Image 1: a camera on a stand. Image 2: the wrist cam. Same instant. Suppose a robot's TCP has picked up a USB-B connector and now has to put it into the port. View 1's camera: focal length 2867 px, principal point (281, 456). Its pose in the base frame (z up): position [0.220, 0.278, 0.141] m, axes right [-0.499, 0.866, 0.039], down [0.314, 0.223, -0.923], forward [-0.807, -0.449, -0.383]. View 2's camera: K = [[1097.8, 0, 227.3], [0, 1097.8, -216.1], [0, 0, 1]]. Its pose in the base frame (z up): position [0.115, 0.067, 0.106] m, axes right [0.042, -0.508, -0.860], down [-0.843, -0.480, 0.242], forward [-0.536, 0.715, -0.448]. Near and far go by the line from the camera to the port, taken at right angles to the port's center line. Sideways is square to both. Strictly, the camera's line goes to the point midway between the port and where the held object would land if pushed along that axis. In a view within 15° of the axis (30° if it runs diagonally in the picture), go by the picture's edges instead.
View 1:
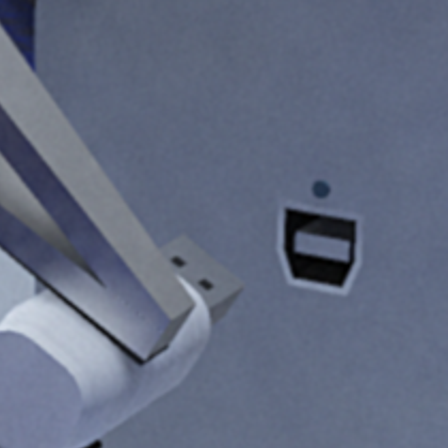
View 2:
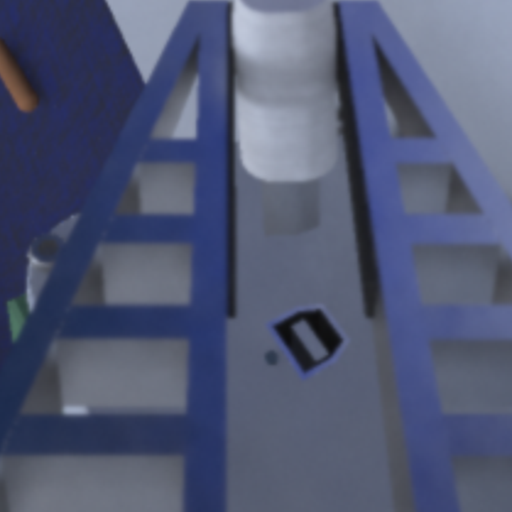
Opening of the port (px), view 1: (319, 248)
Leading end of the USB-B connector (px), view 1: (197, 286)
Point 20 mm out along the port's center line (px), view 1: (235, 301)
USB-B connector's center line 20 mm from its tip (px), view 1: (108, 340)
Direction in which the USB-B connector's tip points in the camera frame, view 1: [0.38, -0.31, 0.87]
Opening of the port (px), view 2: (310, 336)
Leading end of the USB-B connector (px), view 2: (290, 211)
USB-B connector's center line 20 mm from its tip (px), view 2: (286, 97)
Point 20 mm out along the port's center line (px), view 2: (316, 245)
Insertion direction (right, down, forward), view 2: [-0.01, 0.87, 0.48]
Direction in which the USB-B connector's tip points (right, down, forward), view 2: [0.05, 0.89, 0.46]
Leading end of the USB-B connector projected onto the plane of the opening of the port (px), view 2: (284, 349)
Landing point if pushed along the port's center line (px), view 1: (323, 210)
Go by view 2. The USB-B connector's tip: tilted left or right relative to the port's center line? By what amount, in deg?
3.6 deg right
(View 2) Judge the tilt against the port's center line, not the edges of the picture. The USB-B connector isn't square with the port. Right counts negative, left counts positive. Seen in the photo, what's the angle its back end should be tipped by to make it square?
-3.6°
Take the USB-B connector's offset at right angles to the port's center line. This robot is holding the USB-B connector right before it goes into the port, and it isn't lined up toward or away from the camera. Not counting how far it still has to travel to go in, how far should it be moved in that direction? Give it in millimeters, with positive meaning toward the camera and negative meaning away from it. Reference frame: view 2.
-2.4 mm
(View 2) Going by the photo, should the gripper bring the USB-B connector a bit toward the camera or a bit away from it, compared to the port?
A bit away from the camera, 2.4 mm.
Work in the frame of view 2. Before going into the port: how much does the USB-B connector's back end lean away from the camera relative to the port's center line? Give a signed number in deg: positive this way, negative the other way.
1.3
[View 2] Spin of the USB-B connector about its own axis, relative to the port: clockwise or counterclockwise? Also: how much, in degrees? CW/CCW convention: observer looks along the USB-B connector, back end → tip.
30.6 deg clockwise
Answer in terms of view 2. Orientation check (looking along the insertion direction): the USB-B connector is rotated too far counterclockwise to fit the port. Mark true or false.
False
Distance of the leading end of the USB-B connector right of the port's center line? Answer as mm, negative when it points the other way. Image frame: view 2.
-3.7
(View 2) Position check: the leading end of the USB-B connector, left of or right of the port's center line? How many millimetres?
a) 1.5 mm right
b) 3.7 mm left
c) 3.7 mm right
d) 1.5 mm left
b
